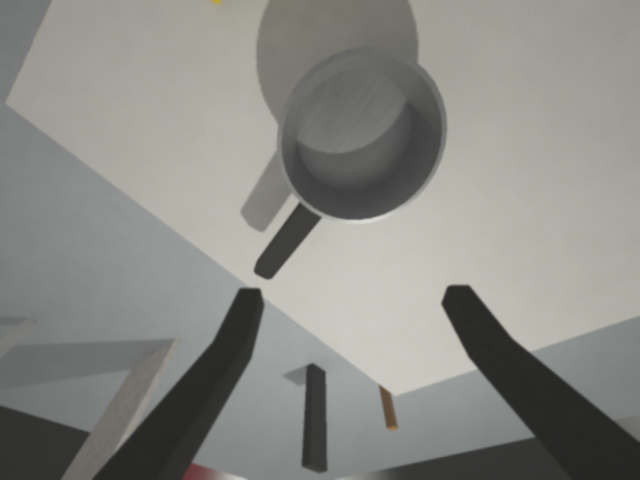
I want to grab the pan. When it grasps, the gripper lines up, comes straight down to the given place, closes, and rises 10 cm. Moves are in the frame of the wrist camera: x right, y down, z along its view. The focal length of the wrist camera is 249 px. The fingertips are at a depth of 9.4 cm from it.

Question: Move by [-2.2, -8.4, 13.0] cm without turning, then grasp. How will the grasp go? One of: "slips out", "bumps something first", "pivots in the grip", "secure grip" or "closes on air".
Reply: pivots in the grip

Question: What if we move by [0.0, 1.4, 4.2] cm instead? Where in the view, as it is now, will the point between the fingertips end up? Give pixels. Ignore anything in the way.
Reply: [342, 304]
